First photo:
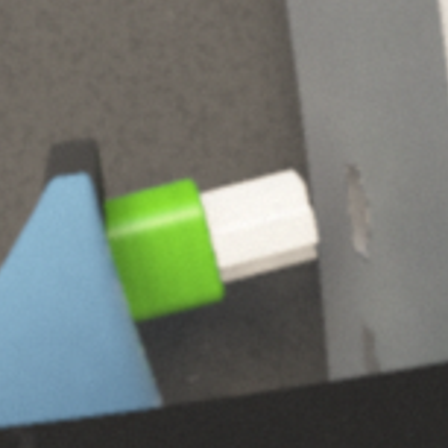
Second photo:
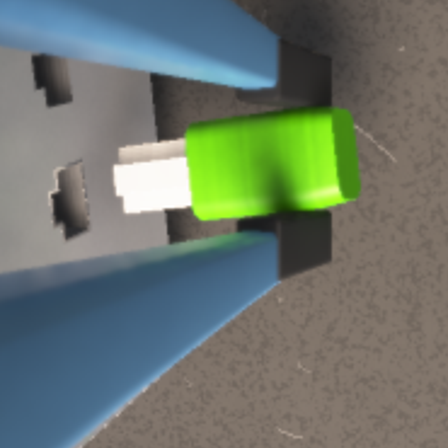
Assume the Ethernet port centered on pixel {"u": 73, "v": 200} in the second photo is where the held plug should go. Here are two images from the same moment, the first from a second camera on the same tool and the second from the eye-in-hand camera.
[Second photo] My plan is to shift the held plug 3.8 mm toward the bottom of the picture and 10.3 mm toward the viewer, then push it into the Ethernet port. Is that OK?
Not yet. Swing the held plug's tail end 6° toward the bottom of the picture, pivoting on its tip. Roll it 12° anticlockwise, as seen from its tail end. Then make that move, and slide it straight in.
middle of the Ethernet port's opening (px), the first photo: [356, 210]
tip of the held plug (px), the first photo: [305, 213]
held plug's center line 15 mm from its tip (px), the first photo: [209, 238]
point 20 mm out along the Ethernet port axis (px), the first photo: [214, 230]
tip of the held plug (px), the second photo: [131, 180]
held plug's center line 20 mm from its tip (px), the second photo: [230, 168]
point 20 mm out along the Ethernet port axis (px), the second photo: [176, 202]
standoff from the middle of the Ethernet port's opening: 5.1 mm
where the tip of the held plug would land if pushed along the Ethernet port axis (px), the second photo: [107, 179]
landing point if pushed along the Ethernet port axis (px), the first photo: [338, 208]
